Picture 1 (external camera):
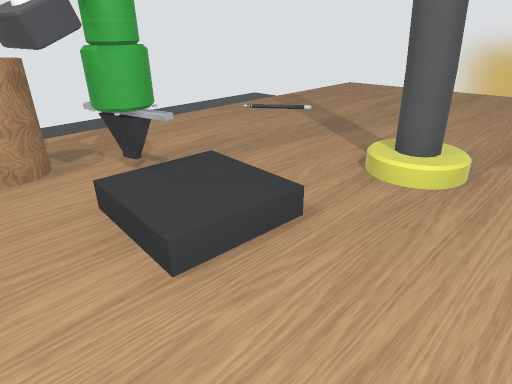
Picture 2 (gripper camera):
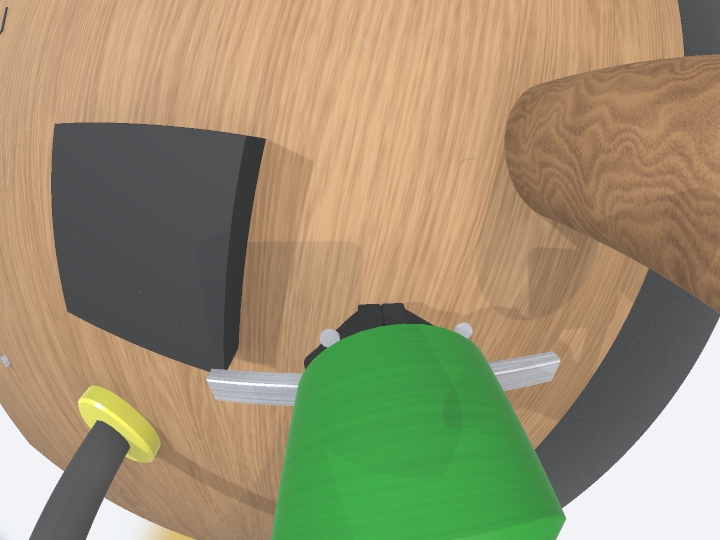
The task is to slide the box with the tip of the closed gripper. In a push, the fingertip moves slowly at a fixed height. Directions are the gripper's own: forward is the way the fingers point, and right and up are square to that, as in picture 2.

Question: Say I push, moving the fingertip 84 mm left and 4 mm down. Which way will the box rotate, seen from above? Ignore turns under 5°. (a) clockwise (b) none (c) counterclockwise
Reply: a

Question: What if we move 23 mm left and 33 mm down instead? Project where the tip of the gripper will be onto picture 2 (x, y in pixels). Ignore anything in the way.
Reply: [332, 369]
